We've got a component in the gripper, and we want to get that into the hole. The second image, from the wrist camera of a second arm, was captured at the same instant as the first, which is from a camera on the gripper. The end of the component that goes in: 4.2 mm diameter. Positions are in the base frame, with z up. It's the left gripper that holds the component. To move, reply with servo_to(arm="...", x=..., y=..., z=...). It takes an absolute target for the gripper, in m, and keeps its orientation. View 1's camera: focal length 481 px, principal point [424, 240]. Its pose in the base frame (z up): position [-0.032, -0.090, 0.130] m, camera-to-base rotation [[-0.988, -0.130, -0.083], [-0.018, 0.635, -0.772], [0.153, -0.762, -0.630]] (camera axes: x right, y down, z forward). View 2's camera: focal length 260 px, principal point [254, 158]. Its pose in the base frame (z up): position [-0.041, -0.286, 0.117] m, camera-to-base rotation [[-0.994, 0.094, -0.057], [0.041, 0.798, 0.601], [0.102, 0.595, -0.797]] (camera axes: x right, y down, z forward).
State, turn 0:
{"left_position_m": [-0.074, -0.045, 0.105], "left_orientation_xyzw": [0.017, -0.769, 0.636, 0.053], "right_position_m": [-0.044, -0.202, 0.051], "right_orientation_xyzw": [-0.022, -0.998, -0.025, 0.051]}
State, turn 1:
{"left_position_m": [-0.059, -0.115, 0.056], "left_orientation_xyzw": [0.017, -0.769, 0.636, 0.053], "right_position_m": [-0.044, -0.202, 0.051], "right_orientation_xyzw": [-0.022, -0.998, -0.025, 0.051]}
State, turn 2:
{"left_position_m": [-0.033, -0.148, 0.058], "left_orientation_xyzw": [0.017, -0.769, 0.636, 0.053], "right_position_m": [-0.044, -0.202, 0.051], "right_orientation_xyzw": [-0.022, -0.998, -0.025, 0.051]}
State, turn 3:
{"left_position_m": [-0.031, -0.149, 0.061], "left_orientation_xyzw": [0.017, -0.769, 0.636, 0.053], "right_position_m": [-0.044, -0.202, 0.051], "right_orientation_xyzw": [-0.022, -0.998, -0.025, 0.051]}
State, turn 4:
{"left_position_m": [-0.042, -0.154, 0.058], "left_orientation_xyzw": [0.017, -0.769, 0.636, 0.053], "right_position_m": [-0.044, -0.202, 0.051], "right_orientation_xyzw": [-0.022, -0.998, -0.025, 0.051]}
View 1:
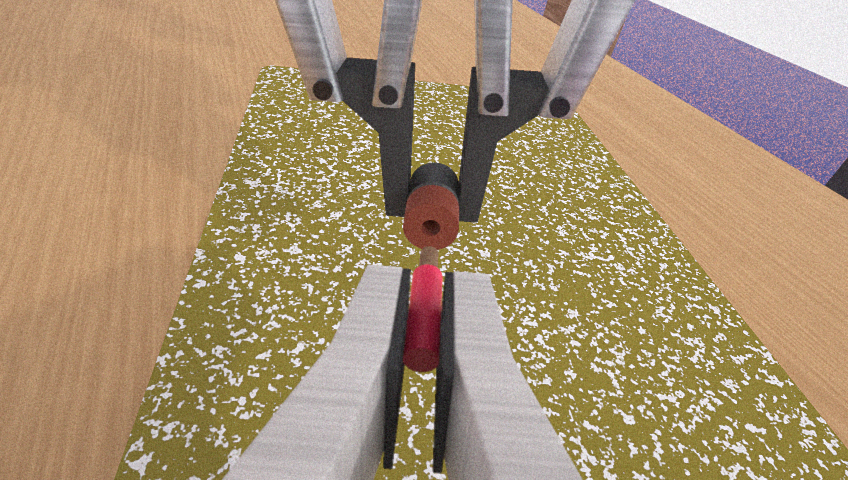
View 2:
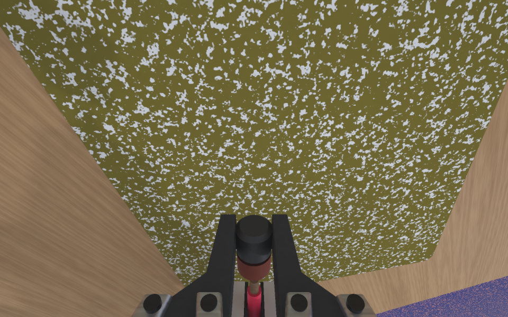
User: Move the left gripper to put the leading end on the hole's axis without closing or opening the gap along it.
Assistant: servo_to(arm="left", x=-0.042, y=-0.154, z=0.058)
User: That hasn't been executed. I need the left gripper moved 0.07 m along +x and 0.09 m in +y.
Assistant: servo_to(arm="left", x=0.028, y=-0.064, z=0.058)
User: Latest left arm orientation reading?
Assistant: [0.017, -0.769, 0.636, 0.053]
